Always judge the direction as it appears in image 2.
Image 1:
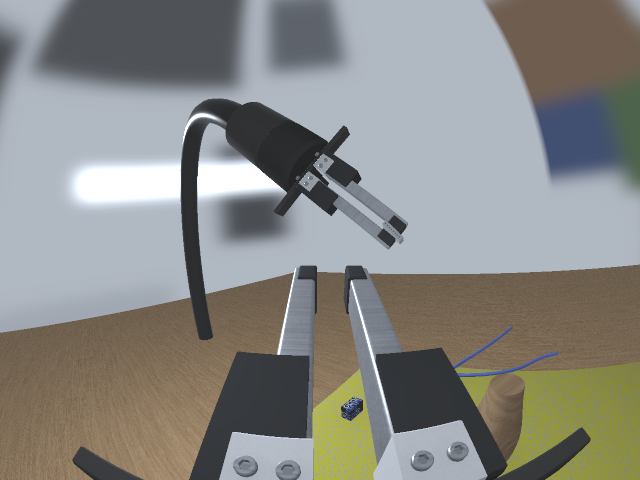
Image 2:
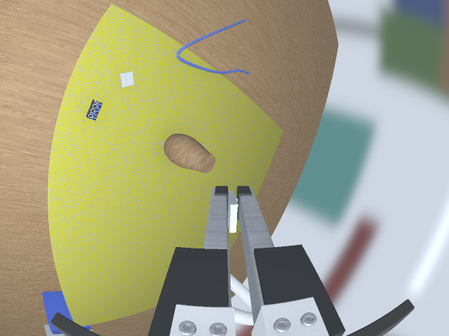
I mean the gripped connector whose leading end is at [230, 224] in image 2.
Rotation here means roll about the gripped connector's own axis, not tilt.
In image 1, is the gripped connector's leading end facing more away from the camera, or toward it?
Toward

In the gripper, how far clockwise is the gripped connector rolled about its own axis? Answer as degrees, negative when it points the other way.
-6
